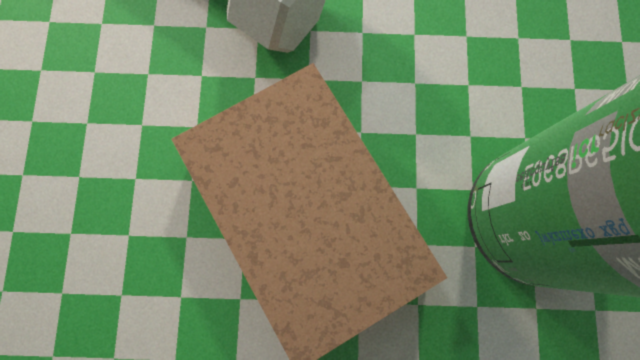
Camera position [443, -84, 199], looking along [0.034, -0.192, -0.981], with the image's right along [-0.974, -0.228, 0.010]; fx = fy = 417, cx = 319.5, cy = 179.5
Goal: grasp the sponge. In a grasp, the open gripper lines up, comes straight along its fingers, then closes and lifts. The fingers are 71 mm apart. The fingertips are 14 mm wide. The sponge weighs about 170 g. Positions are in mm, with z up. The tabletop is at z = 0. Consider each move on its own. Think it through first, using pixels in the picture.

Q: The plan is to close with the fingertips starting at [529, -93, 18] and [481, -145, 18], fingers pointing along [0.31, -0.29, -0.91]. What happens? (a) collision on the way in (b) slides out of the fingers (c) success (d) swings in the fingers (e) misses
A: Open fingertips: [126, 194] and [264, 109]
Their height above the table: 18 mm
Way in: a finger hits the sponge at [283, 120].
Answer: a

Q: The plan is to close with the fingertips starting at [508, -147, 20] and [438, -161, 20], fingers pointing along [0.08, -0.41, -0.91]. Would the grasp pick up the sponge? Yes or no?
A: Open fingertips: [208, 91] and [364, 96]
Their height above the table: 20 mm
Way in: clear.
The fingers overlap it by 14 mm from their tips.
They meet a corner or a slope.
That's too steep for friction to hold.
Answer: No
